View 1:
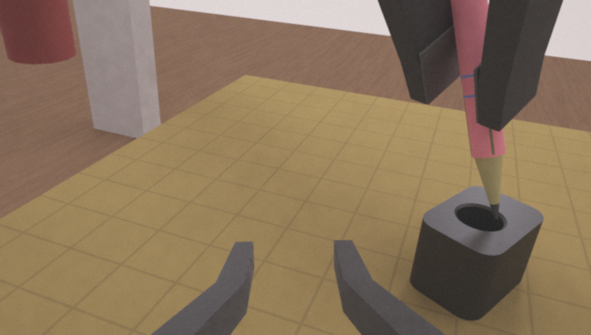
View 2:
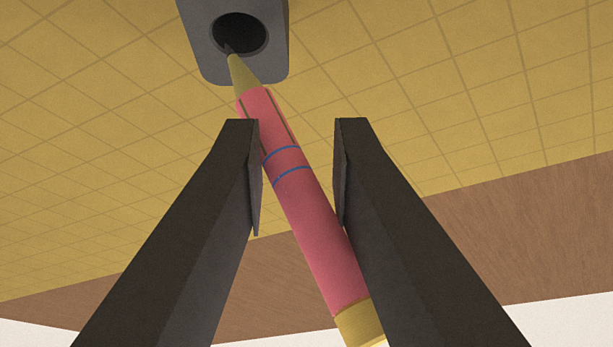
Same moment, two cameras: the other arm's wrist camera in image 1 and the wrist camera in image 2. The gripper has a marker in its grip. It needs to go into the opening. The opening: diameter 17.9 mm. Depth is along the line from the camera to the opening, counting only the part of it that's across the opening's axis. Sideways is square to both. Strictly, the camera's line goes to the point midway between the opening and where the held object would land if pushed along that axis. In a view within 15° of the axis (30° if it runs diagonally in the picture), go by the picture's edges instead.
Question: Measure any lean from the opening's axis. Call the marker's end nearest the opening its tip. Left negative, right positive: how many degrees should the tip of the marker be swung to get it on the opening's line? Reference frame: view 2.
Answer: 23°

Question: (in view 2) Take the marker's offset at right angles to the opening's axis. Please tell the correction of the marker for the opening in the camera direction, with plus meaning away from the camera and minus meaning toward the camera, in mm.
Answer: -4 mm

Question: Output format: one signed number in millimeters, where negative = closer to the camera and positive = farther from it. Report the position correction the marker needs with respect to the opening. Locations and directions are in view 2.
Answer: -4

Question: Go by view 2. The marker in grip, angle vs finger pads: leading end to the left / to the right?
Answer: Left
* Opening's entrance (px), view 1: [480, 216]
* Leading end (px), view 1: [496, 218]
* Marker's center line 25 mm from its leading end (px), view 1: [488, 156]
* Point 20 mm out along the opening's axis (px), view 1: [493, 172]
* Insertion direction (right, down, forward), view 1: [-0.05, 0.88, 0.47]
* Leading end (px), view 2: [226, 44]
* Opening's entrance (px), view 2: [239, 36]
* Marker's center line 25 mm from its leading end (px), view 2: [252, 99]
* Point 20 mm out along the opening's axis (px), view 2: [235, 82]
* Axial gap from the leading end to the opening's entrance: 0 mm
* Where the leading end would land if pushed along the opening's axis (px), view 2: [226, 43]
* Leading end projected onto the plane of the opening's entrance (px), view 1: [496, 219]
